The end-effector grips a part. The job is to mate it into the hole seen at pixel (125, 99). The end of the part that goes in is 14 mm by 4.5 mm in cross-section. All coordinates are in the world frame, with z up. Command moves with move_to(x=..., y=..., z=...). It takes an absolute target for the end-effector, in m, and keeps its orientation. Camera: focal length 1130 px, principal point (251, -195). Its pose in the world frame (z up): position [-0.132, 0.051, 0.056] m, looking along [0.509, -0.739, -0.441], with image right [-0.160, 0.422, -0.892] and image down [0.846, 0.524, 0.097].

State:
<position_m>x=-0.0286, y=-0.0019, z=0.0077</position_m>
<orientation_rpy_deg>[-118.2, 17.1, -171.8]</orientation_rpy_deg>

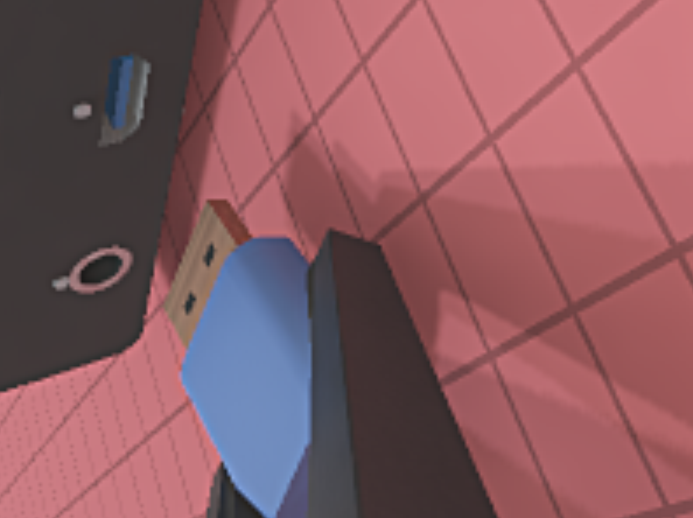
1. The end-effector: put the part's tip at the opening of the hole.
move_to(x=-0.0352, y=-0.0198, z=0.0109)
